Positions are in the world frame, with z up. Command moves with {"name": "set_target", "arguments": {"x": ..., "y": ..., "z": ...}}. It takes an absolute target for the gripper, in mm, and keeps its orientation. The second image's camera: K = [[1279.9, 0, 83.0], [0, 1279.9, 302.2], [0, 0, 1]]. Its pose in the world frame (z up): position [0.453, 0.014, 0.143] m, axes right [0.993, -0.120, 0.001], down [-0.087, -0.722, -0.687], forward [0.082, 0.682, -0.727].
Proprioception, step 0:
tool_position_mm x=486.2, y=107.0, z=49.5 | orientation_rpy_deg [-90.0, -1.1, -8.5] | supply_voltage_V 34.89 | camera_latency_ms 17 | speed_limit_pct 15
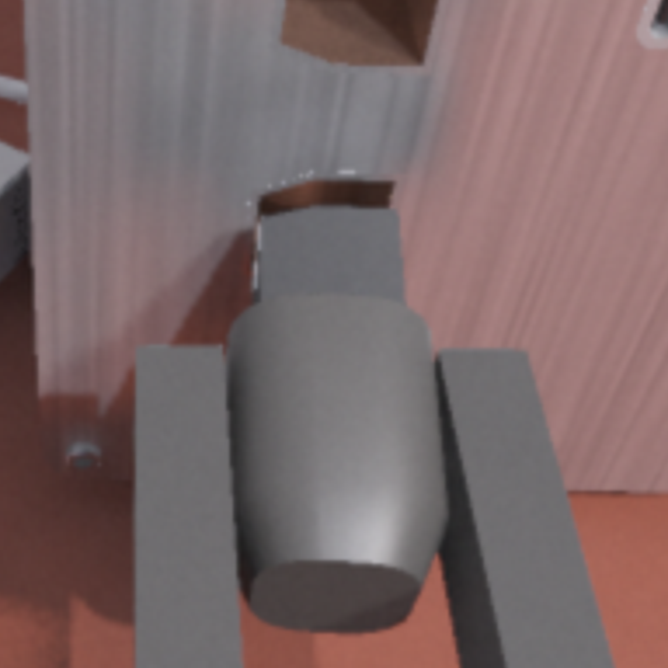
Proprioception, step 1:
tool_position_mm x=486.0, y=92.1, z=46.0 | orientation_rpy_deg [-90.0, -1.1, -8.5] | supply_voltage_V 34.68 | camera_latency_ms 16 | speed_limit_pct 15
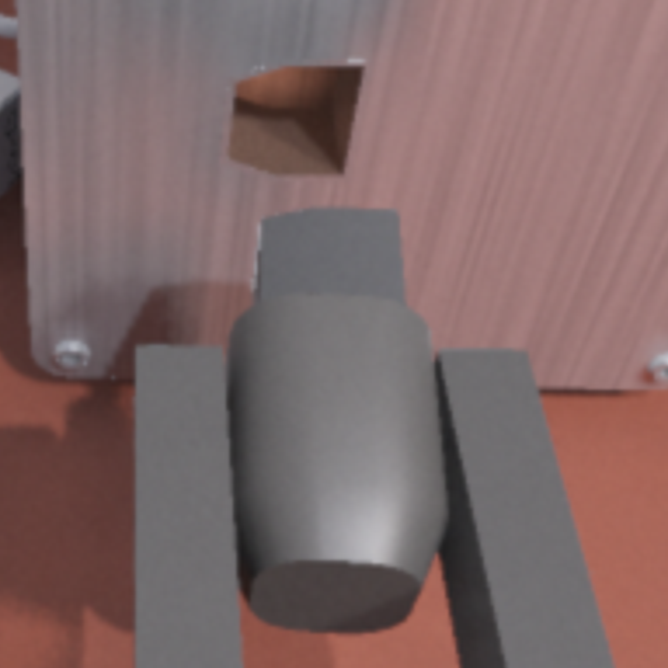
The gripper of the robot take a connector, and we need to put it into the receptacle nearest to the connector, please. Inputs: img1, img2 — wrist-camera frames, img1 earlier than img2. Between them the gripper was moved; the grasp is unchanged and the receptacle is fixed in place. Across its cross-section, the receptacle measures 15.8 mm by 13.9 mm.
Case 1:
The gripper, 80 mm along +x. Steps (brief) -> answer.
Now at x=486.0, y=92.1, z=46.0
Move by x=80.0, y=0.0, z=0.0
x: 486.0 + 80.0 = 566.0
y: 92.1 + 0.0 = 92.1
z: 46.0 + 0.0 = 46.0
So: {"name": "set_target", "arguments": {"x": 566.0, "y": 92.1, "z": 46.0}}
